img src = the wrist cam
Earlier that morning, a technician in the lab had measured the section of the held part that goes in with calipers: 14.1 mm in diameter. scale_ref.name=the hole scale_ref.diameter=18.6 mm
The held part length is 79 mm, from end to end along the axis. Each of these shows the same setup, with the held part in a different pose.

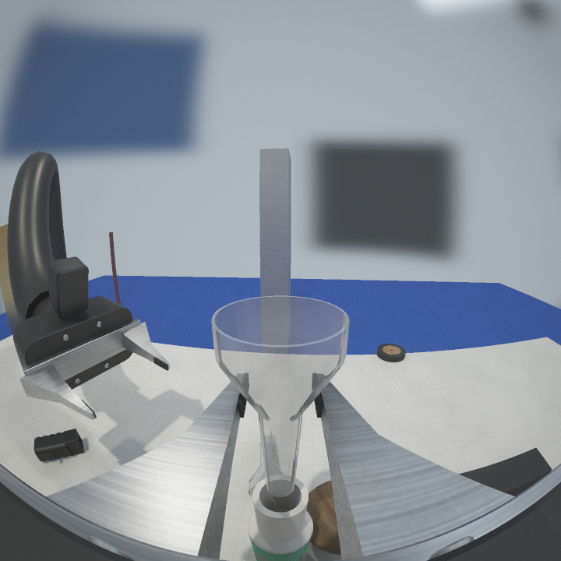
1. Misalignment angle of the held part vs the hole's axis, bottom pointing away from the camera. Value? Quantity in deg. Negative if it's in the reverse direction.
0
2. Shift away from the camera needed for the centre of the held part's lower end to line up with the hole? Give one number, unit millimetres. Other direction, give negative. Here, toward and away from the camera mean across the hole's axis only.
0.0
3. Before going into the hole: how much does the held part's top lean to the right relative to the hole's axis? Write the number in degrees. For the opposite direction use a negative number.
0
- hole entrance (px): (280, 495)

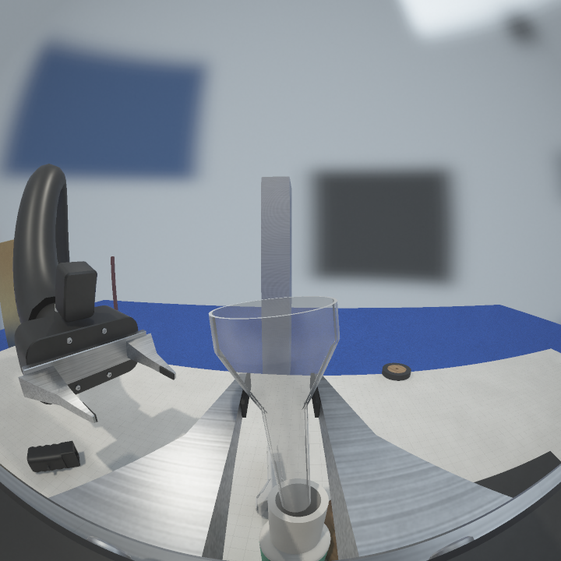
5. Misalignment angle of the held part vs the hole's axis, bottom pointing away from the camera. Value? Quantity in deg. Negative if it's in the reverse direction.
-3
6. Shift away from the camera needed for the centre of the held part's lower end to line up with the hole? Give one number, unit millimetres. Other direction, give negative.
+3.5
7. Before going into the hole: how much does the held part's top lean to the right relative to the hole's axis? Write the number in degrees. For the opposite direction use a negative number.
-6
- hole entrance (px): (298, 499)

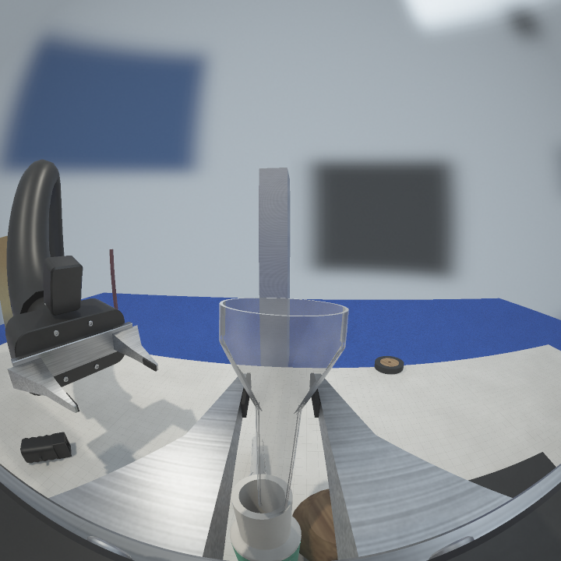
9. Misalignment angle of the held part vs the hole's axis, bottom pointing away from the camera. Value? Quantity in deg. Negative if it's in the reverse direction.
-6
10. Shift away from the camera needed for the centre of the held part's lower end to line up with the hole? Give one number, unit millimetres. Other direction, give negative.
+4.8
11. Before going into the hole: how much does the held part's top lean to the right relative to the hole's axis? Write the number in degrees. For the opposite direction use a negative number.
+3
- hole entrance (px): (261, 495)

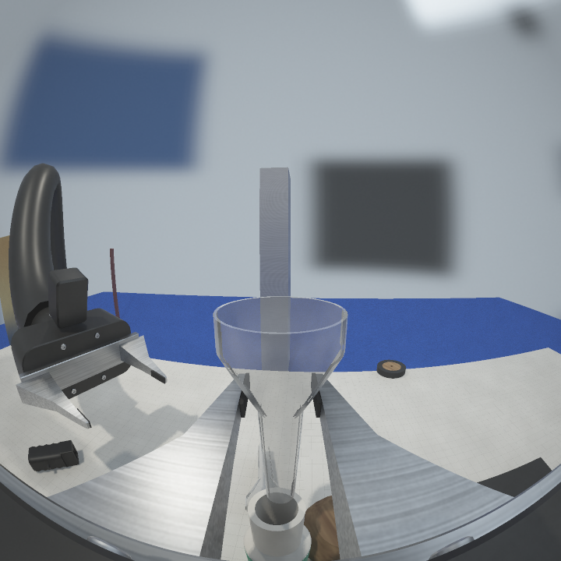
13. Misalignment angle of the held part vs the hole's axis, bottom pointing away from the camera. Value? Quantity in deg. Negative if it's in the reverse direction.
0
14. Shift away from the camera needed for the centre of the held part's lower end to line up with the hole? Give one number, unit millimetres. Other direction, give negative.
-1.7
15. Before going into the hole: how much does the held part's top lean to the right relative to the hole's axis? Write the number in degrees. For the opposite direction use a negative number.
0
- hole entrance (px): (276, 508)

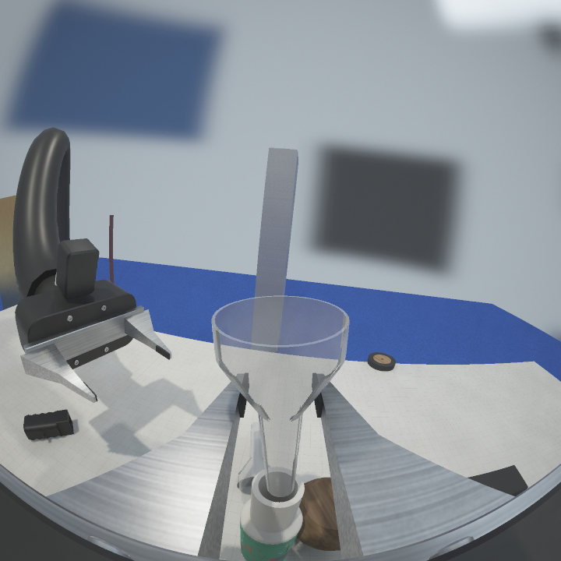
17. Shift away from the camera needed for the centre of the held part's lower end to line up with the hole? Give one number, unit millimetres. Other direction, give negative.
+7.0
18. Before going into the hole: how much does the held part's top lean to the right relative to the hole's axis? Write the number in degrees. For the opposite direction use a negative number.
-6
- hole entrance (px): (278, 486)

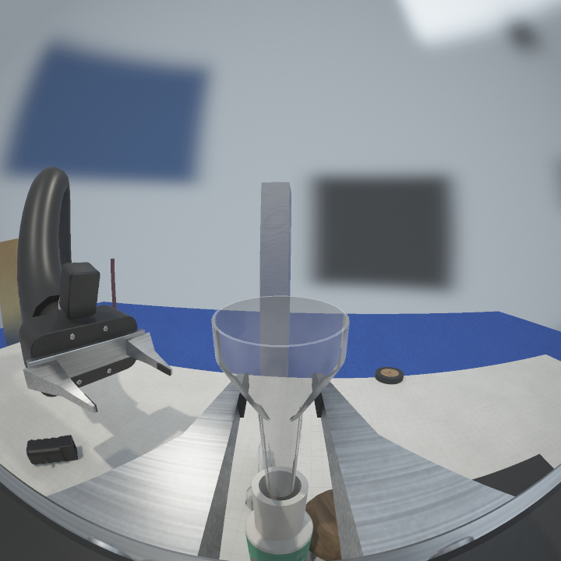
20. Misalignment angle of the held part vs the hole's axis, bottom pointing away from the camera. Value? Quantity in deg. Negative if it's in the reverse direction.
+8
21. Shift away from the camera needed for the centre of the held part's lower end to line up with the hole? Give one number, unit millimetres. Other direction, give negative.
+3.4
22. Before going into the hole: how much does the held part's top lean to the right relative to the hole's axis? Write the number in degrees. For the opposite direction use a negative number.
-1
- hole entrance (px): (280, 484)

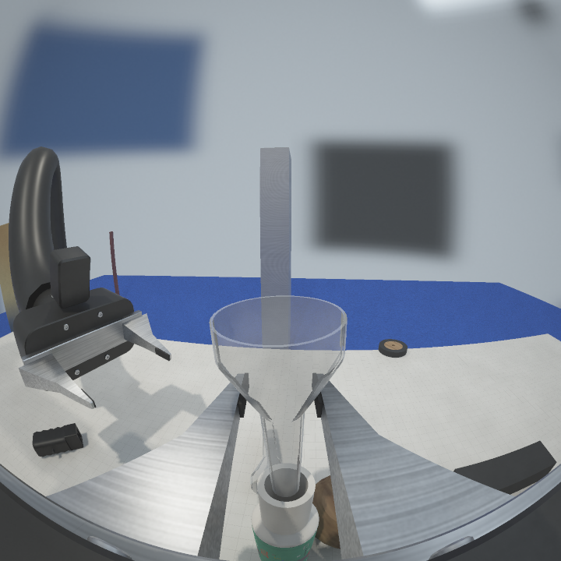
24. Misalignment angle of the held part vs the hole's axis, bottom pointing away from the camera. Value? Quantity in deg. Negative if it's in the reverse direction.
0
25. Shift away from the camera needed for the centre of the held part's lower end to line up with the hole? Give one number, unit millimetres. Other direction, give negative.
+1.5
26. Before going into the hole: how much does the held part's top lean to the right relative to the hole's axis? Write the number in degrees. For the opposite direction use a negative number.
-2
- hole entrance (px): (286, 484)

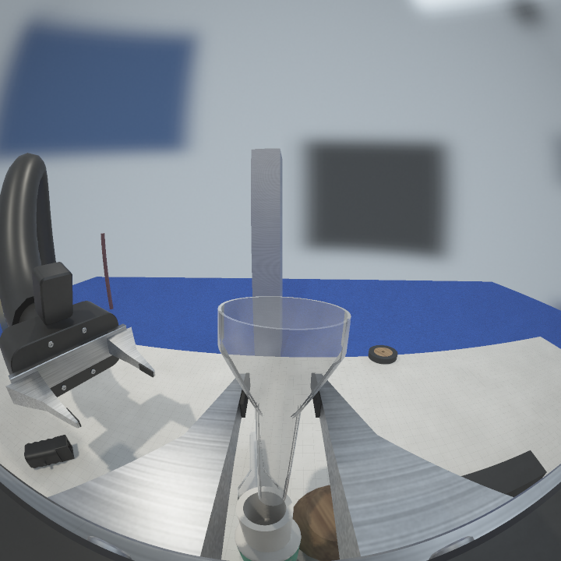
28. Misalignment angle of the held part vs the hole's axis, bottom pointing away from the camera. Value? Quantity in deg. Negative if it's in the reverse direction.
-6
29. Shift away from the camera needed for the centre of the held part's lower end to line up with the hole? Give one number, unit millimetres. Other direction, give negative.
-0.3
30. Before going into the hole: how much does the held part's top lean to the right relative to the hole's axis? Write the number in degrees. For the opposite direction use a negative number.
+4
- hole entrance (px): (264, 507)
